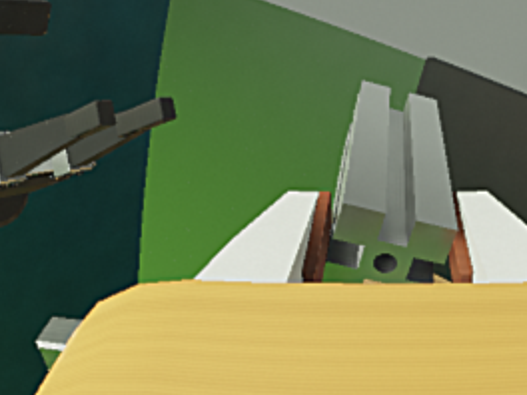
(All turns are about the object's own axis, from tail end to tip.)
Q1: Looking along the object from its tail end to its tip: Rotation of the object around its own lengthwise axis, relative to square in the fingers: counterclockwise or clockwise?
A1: Clockwise
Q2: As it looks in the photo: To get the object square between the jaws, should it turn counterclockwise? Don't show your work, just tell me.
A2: Yes
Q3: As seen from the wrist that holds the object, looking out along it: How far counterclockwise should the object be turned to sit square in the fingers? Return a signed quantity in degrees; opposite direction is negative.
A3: 15
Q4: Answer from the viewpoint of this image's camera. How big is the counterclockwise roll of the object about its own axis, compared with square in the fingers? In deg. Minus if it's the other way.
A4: -15
